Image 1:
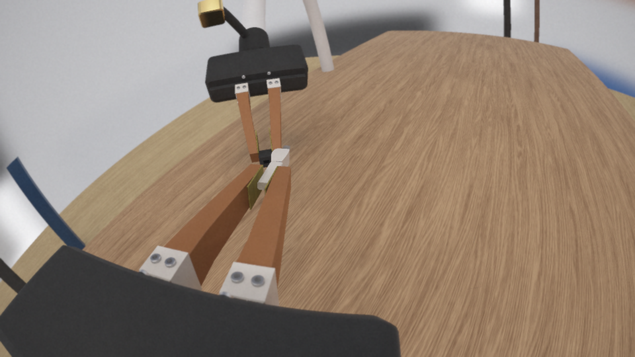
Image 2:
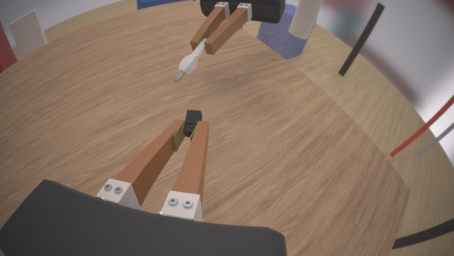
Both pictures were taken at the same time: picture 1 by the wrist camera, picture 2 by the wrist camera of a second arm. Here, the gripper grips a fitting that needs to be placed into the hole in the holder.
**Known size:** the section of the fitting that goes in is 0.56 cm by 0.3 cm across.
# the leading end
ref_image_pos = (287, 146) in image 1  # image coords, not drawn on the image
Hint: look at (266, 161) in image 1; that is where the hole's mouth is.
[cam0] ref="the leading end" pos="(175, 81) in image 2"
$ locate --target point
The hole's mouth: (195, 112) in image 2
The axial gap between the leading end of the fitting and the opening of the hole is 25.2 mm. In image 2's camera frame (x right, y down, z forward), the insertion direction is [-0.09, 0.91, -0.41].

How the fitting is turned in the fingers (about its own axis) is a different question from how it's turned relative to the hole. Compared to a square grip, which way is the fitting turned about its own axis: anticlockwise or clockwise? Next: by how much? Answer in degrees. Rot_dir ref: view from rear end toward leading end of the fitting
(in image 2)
Hard to tell from this view: probably between 7 degrees clockwise and 38 degrees anticlockwise. A closer look or another angle would help.
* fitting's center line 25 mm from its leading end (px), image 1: (281, 157)
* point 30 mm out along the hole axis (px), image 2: (199, 89)
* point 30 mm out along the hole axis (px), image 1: (267, 172)
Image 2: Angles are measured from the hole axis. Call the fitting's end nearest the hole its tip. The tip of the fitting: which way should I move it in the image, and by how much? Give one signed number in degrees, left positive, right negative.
-18°
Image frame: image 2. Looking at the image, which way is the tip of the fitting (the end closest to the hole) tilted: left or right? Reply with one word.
left
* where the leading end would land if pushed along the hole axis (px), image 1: (285, 139)
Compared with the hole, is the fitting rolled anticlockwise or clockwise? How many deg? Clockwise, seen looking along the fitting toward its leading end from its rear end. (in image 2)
Can't tell exactly from this view: somewhere between 45 degrees clockwise and 0 degrees. A closer look or another angle would help.
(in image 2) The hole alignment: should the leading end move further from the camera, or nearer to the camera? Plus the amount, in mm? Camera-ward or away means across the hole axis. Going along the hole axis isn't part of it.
11.2 mm further
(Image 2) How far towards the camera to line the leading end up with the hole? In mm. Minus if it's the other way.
-11.2
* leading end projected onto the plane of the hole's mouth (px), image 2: (169, 101)
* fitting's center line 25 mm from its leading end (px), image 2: (187, 65)
